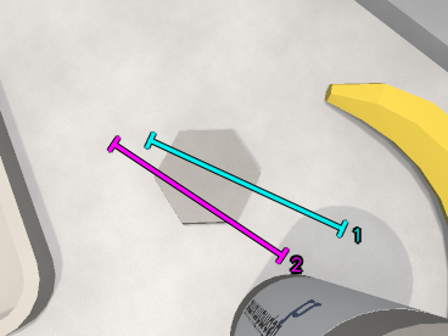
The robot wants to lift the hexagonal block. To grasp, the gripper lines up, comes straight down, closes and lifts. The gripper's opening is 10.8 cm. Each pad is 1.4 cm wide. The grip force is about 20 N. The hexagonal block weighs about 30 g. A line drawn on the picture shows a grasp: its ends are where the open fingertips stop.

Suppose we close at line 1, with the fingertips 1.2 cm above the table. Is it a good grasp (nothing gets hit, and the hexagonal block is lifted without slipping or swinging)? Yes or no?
Yes
